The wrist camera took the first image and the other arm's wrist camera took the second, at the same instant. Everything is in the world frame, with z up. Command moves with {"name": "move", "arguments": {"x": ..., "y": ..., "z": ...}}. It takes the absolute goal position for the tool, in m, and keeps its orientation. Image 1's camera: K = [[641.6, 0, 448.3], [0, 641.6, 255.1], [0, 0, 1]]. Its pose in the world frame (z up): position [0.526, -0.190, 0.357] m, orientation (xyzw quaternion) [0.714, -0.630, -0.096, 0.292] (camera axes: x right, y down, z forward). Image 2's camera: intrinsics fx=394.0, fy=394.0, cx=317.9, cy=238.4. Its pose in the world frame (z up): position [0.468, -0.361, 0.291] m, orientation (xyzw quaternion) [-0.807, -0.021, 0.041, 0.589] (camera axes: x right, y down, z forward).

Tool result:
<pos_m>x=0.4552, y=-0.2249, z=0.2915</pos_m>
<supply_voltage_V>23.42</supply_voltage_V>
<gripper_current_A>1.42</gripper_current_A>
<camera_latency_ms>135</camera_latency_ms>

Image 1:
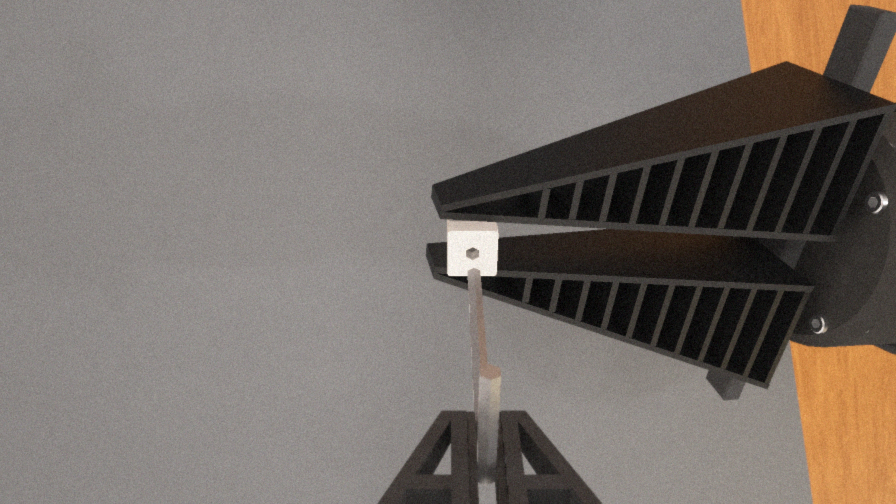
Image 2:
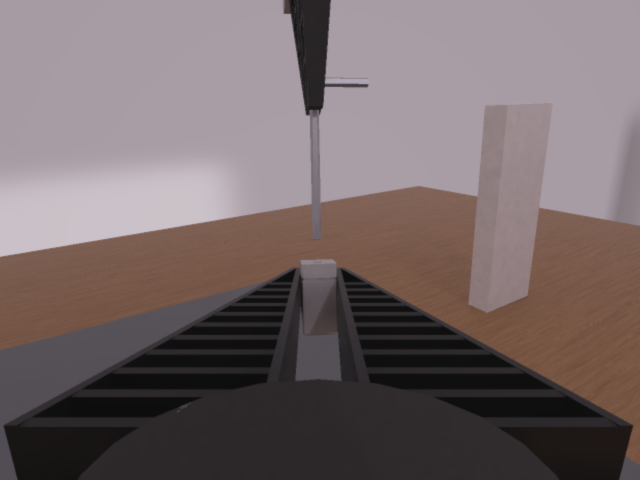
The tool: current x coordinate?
0.4552 m
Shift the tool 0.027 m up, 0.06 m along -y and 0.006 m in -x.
{"name": "move", "arguments": {"x": 0.4492, "y": -0.2849, "z": 0.3185}}
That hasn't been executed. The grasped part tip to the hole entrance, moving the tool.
{"name": "move", "arguments": {"x": 0.4553, "y": -0.2266, "z": 0.2841}}
